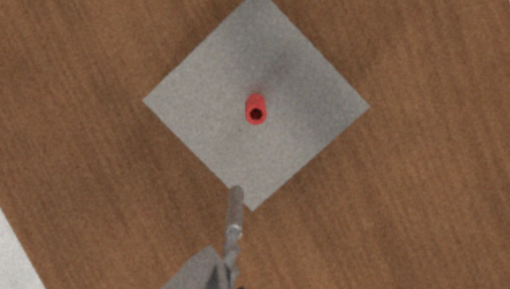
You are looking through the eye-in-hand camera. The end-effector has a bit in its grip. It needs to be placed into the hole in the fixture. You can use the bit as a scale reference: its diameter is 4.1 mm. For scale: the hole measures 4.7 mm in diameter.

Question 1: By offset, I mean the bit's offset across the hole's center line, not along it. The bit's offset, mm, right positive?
-5.9 mm
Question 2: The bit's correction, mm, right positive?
5.9 mm
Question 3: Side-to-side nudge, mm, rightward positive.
5.9 mm
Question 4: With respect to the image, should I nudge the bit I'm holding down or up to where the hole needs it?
up
